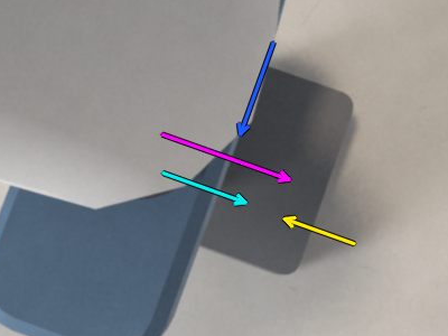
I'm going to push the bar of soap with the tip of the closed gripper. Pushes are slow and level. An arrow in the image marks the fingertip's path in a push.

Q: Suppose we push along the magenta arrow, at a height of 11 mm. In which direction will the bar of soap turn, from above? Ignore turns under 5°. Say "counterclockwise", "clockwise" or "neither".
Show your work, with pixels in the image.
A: The push goes from [162, 134] to [288, 179].
In the image, it goes mostly right.
The center of mass is at [264, 170].
The push's line passes through the center of mass.
Pushing right, through the center of mass, slides it with almost no turn.
Answer: neither
